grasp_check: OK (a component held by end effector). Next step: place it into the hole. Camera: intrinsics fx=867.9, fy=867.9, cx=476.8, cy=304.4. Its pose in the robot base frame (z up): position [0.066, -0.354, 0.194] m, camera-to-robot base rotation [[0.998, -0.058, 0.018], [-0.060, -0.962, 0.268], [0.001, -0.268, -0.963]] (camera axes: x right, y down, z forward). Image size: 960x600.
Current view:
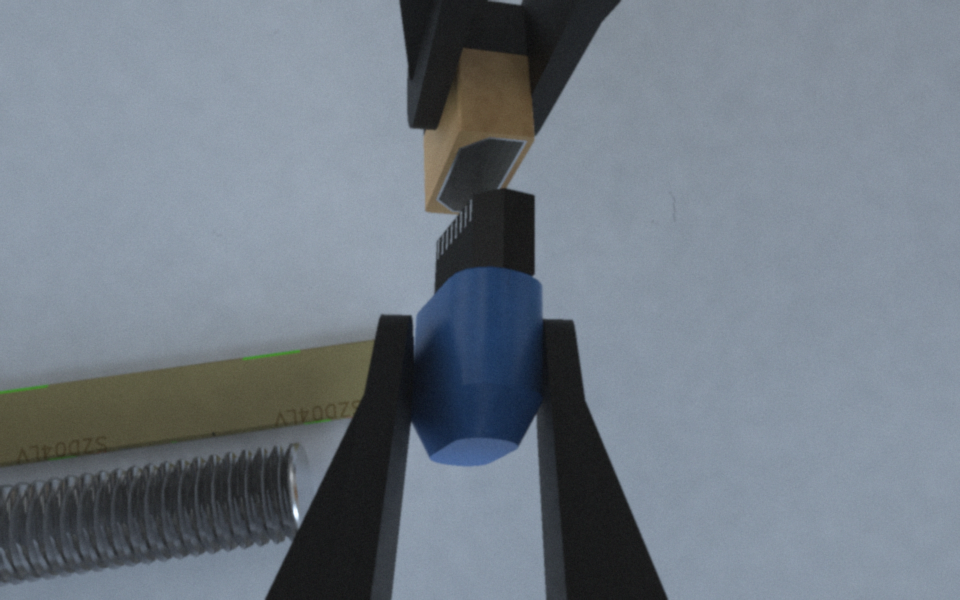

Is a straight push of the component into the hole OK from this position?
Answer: No. Swing the component's tail end 4° right and 3° to the far side, pivoting on its tip. Turn it 8° counterclockwise, as seen from its tail end. Then slide it straight in.
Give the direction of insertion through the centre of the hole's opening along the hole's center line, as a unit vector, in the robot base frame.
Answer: [0.02, 1.00, -0.09]
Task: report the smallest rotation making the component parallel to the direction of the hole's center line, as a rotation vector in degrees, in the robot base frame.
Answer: [3, 0, 4]
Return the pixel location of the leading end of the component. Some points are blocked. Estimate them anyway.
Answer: (479, 223)
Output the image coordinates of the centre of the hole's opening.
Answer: (475, 177)
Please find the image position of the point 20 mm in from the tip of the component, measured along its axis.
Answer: (475, 344)
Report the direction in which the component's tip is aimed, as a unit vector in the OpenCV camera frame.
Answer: [0.03, -0.92, 0.40]
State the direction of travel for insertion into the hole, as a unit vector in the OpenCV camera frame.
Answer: [-0.04, -0.94, 0.35]
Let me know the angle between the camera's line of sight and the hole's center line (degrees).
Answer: 61
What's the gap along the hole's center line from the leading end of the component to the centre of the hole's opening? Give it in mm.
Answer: 7.8 mm
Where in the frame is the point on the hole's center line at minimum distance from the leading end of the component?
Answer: (478, 222)
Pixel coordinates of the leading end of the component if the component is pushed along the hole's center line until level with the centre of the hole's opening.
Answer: (476, 178)
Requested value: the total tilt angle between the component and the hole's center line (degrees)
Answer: 5
